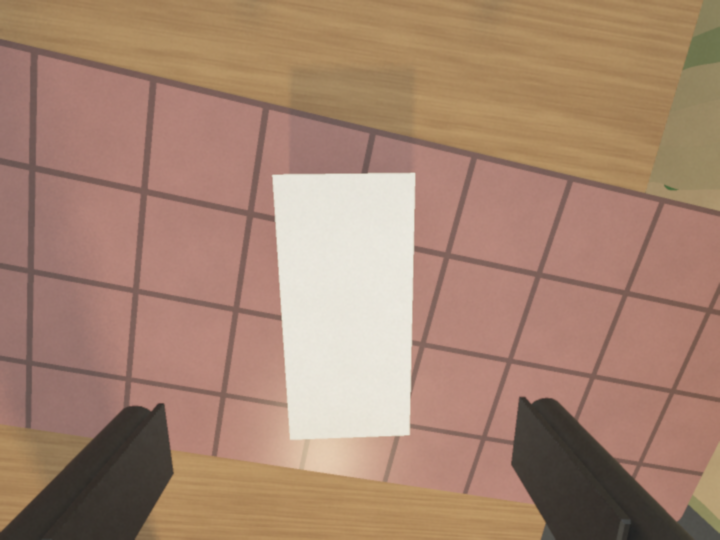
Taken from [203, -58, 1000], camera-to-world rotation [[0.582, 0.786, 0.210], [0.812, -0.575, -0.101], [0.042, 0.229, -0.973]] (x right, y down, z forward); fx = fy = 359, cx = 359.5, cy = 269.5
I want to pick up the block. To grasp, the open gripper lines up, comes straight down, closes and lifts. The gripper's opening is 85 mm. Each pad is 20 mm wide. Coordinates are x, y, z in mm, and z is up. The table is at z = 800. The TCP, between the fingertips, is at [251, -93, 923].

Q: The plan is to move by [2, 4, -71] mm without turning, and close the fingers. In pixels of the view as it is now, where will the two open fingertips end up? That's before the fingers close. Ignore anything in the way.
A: [257, 325] and [450, 324]

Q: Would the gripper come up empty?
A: Yes
